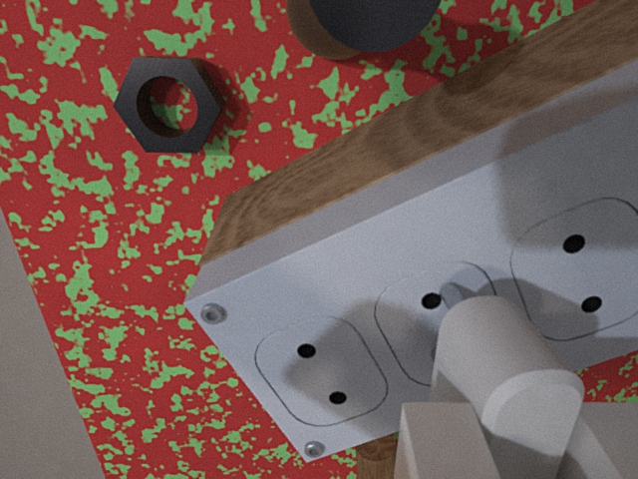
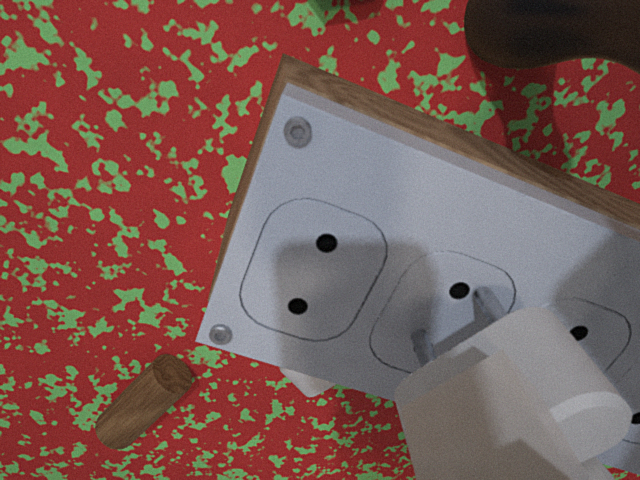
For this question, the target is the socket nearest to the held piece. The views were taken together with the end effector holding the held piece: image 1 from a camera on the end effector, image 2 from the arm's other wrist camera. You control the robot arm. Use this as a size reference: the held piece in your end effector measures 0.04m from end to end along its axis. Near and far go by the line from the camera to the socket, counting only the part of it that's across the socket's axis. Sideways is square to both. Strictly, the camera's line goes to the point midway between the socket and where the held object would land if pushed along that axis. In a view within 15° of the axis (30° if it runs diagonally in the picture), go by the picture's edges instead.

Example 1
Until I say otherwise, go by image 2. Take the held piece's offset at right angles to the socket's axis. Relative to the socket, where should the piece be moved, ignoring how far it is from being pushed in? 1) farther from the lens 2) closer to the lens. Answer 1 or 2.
1
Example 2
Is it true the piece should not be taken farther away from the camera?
No
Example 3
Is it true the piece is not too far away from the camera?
Yes
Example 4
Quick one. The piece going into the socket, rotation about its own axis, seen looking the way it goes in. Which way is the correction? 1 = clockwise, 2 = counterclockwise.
2
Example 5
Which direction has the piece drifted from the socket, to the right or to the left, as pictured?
It has drifted to the right.
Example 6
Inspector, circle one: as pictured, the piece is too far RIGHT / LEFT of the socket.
Right
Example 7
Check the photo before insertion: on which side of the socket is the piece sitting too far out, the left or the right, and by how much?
The right, 2.6 mm
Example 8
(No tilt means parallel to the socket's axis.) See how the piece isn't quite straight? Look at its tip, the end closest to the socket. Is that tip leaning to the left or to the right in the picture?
Left
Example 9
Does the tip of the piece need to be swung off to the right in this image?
Yes.
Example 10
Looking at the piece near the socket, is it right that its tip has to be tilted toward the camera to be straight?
No
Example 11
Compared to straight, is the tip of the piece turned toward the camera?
Yes
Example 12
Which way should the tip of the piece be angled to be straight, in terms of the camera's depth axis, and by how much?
Away from the camera, 6.2°
